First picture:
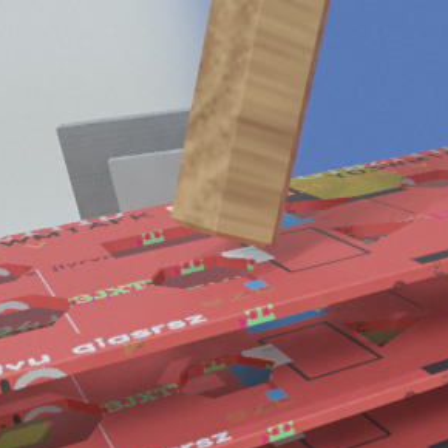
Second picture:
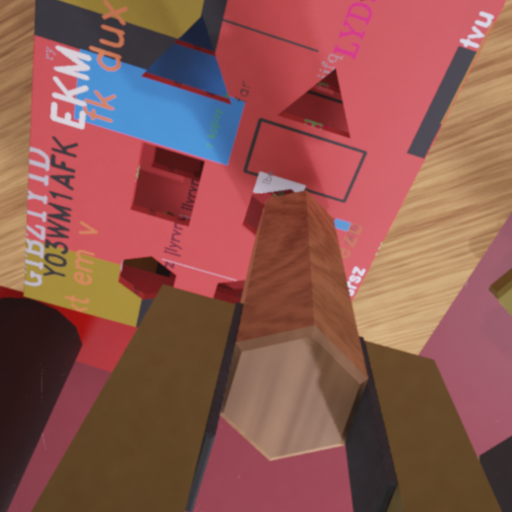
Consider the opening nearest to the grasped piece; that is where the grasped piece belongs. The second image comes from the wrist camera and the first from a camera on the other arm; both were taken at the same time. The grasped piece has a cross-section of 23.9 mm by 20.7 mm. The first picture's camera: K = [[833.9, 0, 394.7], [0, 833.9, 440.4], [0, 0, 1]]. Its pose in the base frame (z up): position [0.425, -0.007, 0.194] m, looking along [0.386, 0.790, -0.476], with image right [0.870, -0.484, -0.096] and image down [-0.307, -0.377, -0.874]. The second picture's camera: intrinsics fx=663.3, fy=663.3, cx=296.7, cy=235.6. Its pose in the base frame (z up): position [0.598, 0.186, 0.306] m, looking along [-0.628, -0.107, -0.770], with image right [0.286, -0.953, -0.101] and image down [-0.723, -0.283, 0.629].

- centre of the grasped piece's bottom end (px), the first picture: (224, 235)
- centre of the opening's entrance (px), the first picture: (203, 270)
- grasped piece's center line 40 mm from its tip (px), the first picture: (266, 35)
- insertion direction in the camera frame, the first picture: [0.10, 0.87, 0.48]
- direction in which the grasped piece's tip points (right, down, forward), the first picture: [-0.26, 0.93, 0.25]
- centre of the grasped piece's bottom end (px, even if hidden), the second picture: (294, 226)
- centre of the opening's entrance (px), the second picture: (280, 220)
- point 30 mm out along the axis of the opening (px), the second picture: (267, 286)
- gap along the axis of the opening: 7 mm
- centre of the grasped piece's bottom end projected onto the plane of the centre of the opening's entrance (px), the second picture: (296, 211)
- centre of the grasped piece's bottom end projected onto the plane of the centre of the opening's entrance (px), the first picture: (231, 269)
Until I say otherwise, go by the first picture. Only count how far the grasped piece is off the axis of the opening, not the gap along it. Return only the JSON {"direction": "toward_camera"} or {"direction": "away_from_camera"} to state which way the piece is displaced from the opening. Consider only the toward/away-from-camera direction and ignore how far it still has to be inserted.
{"direction": "toward_camera"}
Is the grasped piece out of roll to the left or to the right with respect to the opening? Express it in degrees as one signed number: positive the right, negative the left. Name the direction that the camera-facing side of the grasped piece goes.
1
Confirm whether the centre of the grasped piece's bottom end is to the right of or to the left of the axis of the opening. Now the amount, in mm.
right, 6 mm
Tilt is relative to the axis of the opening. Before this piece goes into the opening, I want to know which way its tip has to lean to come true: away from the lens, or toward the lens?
Away from the lens
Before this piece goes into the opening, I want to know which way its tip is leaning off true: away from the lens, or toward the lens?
Toward the lens
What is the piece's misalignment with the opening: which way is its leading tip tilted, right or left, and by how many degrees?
Left, 23 degrees
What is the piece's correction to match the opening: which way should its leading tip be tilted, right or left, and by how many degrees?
Right, 23 degrees
